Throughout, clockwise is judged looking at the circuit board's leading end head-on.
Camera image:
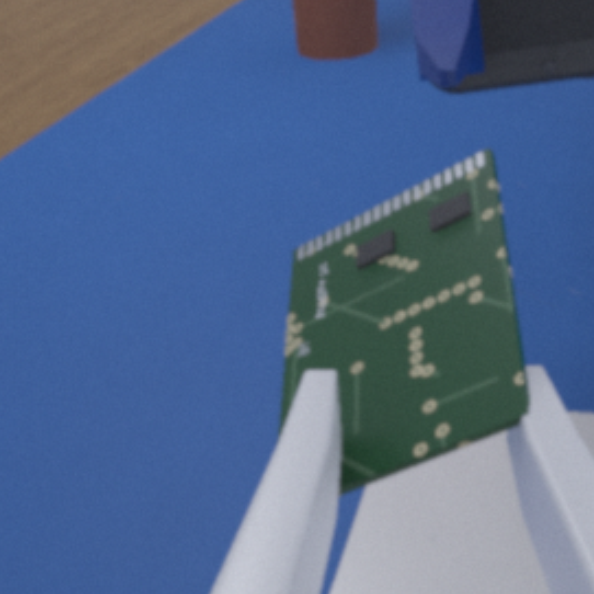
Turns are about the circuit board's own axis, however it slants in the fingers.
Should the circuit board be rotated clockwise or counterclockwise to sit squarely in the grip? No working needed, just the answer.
Counterclockwise
